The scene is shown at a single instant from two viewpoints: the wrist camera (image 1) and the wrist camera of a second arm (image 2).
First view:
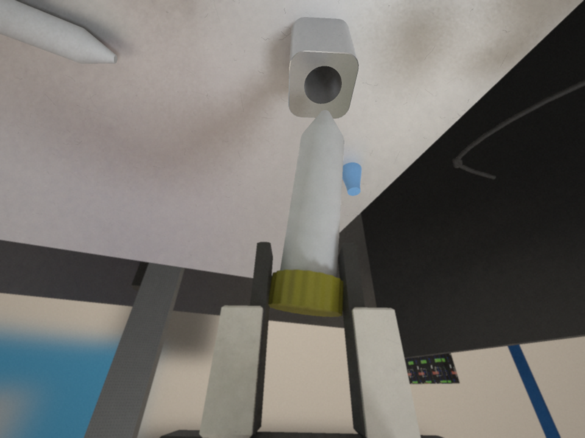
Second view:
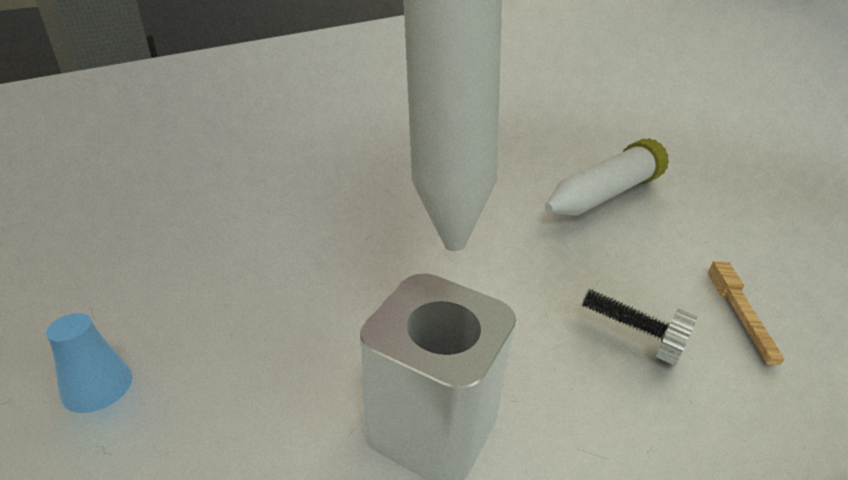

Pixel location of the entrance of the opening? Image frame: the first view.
(322, 86)
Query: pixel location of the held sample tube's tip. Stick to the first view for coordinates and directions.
(325, 114)
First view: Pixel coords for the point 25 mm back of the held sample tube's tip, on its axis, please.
(322, 141)
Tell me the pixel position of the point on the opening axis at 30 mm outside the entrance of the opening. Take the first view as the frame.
(324, 107)
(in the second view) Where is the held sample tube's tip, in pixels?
(454, 246)
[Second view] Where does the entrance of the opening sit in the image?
(443, 326)
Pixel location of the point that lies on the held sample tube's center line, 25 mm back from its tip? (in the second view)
(454, 180)
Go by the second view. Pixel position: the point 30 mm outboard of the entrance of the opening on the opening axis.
(449, 267)
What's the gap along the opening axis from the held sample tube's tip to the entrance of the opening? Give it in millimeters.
39.8 mm
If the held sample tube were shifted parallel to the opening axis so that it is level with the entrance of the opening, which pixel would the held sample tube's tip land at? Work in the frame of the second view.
(447, 326)
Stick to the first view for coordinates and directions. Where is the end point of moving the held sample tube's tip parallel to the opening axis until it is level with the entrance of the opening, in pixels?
(322, 84)
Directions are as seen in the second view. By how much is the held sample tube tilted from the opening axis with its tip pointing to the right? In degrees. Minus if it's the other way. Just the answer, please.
5
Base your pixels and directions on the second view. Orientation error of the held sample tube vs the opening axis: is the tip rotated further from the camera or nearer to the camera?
nearer
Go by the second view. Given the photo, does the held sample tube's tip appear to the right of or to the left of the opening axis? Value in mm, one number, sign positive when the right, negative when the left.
1.2
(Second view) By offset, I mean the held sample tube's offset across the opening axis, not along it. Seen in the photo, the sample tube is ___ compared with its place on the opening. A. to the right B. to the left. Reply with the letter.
A
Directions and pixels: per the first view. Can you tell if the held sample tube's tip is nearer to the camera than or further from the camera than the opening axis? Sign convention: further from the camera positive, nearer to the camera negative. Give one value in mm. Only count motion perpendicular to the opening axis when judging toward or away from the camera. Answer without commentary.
-1.2
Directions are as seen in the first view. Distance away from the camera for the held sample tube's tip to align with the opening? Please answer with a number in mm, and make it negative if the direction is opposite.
1.2
